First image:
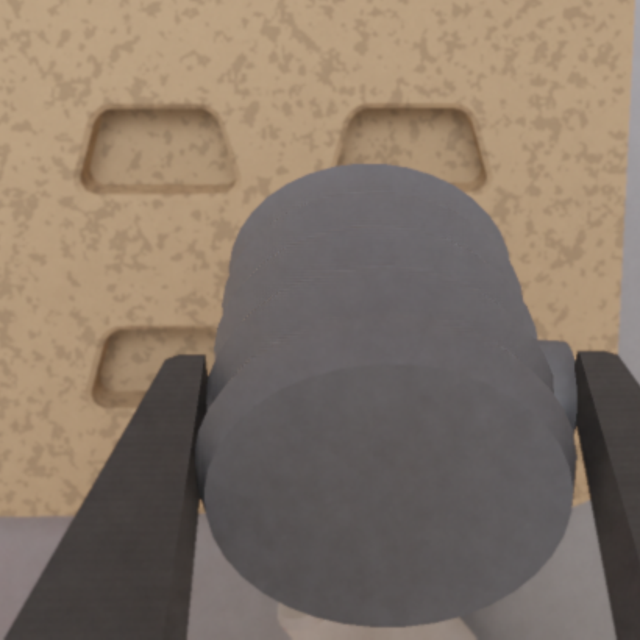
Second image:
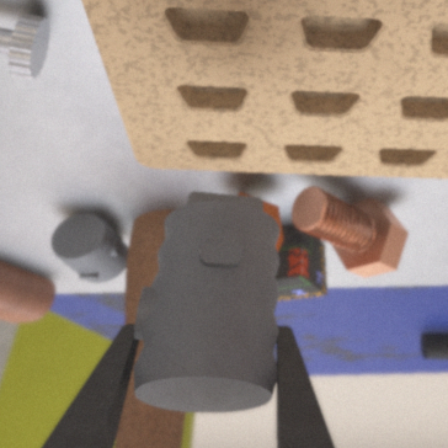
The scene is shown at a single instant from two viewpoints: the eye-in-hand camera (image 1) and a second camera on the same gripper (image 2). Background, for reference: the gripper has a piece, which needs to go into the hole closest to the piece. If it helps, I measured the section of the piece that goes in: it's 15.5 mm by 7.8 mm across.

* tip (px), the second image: (225, 204)
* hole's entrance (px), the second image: (212, 99)
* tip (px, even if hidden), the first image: (368, 247)
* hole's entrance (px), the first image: (410, 151)
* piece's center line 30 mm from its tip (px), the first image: (385, 451)
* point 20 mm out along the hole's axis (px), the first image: (425, 190)
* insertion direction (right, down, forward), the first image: [-0.04, -0.20, 0.98]
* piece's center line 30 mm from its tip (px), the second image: (208, 361)
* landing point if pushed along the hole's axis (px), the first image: (360, 177)
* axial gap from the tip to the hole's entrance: 29 mm
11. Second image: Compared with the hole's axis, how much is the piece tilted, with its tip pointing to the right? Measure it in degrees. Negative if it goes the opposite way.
1
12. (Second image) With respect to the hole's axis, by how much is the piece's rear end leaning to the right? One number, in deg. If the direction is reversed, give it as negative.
-1
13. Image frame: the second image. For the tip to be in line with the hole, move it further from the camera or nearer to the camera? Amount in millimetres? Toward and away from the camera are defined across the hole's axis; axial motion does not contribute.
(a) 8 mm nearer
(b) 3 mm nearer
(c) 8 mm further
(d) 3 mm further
d
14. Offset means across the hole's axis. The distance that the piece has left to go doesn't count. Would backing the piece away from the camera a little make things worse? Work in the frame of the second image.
No
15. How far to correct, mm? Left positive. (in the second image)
5 mm
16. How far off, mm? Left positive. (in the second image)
-5 mm
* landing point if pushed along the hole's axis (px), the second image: (235, 93)
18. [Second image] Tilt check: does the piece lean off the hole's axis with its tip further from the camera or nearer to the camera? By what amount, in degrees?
further, 9 degrees
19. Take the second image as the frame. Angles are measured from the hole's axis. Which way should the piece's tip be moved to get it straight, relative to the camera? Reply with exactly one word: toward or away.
toward
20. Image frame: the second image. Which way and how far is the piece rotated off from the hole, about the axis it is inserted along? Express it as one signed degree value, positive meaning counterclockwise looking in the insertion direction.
-5°
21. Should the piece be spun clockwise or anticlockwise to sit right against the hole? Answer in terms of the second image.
anticlockwise
